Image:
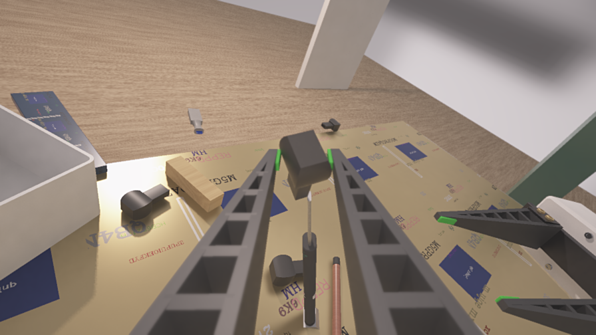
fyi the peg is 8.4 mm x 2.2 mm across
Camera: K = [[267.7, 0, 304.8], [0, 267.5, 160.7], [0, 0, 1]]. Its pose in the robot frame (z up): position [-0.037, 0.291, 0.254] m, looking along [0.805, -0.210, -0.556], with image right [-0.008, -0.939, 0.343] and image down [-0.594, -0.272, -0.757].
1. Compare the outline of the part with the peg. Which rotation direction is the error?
Counterclockwise
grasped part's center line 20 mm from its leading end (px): (301, 171)
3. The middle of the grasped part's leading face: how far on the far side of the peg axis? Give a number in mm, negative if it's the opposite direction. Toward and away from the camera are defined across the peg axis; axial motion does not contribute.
4
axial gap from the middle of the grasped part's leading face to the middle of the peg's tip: 3 mm
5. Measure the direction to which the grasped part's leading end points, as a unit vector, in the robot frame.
[0.38, -0.19, -0.90]
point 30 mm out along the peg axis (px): (309, 152)
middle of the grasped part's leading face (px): (297, 187)
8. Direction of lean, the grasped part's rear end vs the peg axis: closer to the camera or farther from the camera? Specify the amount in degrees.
23° closer
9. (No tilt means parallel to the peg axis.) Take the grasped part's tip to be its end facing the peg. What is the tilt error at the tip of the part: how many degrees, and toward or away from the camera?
23° away from the camera
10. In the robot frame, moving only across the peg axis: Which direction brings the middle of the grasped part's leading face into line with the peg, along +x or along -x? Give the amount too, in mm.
4 mm -x
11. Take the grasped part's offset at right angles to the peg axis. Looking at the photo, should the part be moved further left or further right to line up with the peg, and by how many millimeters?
Further right, 7 mm
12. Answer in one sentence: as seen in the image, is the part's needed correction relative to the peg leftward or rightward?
Its needed correction is rightward.
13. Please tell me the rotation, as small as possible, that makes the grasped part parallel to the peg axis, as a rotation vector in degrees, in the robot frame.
[-8, 21, -8]
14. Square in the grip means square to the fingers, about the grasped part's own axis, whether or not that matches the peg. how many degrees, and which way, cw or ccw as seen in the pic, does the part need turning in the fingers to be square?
21° cw
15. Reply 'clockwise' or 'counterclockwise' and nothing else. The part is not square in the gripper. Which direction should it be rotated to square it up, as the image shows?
clockwise
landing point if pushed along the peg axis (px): (297, 191)
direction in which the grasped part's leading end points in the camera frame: [-0.13, 0.51, 0.85]
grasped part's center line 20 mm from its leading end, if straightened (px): (296, 159)
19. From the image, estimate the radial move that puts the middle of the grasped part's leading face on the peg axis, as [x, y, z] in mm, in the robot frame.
[-3.7, -6.3, 2.4]
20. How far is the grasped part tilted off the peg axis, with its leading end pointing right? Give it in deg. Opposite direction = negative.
-8
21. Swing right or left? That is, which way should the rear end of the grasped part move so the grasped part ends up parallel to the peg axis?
left
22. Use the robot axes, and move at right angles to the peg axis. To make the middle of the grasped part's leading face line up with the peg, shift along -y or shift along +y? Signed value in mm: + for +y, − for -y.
-6
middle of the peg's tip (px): (309, 196)
